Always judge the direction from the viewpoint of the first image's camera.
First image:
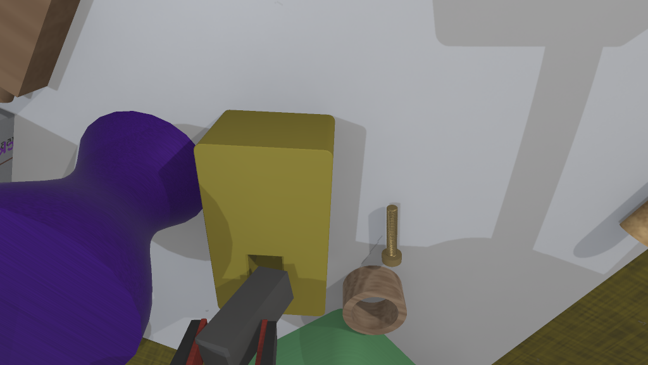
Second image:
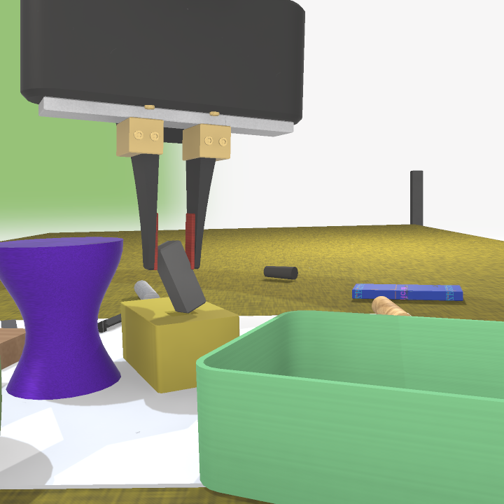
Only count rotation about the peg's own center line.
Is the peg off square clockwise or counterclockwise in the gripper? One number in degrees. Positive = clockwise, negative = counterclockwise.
-12

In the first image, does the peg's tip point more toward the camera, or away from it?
away
